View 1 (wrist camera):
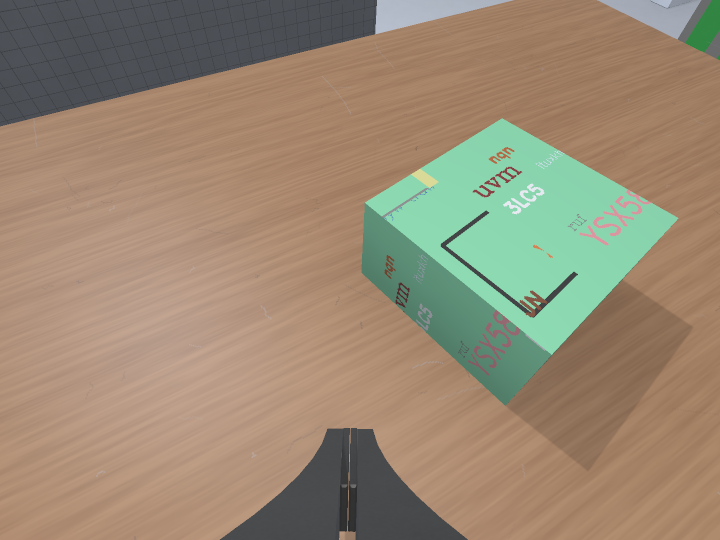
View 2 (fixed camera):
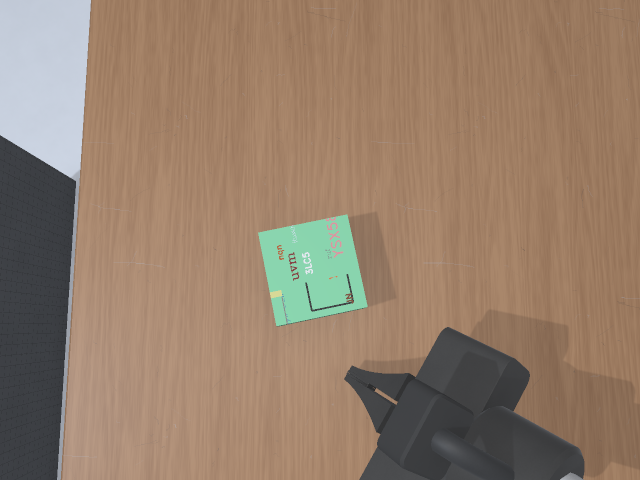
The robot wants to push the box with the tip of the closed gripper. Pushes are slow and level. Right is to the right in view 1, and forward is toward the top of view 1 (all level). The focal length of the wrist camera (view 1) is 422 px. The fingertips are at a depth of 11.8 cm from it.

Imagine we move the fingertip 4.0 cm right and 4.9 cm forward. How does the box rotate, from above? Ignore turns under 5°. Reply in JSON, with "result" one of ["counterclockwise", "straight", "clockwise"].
{"result": "straight"}

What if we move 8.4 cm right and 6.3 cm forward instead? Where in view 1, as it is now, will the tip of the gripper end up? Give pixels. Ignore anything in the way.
[577, 270]

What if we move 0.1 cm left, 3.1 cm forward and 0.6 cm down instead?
[348, 354]

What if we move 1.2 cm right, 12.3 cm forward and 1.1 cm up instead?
[381, 141]
